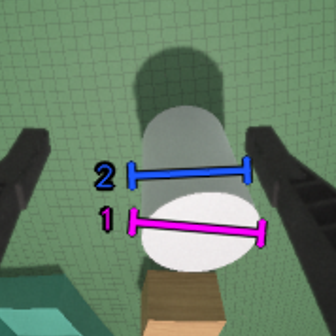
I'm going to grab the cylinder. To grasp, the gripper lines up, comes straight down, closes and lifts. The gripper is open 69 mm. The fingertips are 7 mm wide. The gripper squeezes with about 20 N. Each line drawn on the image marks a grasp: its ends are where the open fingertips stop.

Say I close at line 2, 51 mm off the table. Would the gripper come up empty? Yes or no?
No
